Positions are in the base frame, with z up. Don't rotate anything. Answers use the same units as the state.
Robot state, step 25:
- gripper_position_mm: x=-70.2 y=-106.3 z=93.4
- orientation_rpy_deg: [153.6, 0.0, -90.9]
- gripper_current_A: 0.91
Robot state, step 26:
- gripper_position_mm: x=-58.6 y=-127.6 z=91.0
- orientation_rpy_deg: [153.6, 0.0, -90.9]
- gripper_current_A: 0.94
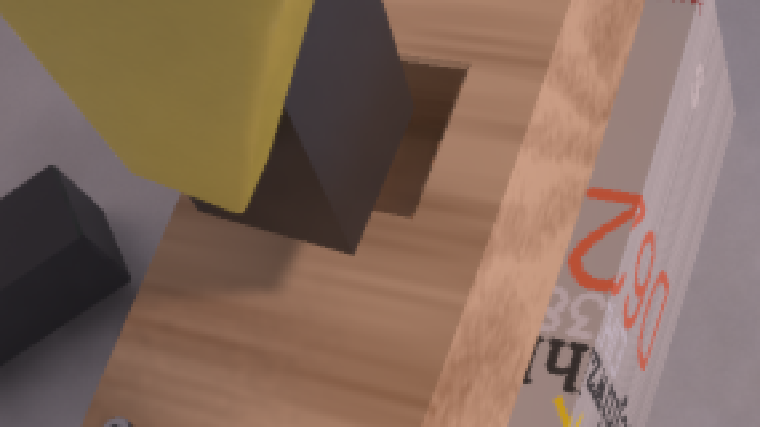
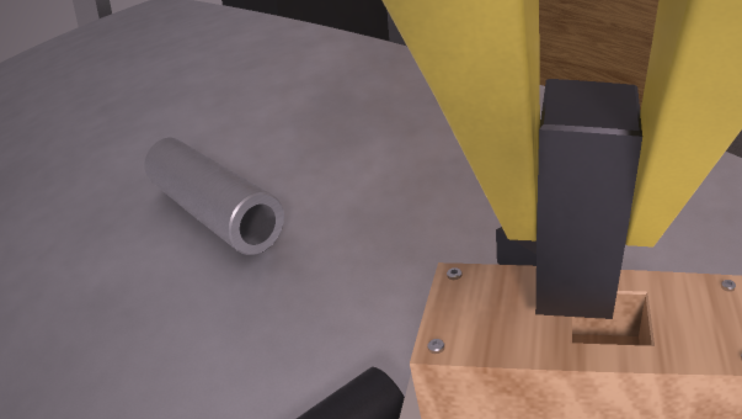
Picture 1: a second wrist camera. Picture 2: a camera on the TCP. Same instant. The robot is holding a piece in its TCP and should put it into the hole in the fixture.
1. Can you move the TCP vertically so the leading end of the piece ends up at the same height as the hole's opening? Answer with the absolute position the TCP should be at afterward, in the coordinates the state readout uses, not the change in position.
x=-58.6 y=-127.6 z=82.6

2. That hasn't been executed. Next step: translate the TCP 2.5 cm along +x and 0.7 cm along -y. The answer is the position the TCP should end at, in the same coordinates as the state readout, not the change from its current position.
x=-33.6 y=-134.6 z=91.0

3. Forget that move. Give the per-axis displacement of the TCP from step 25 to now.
x=11.6 y=-21.3 z=-2.4
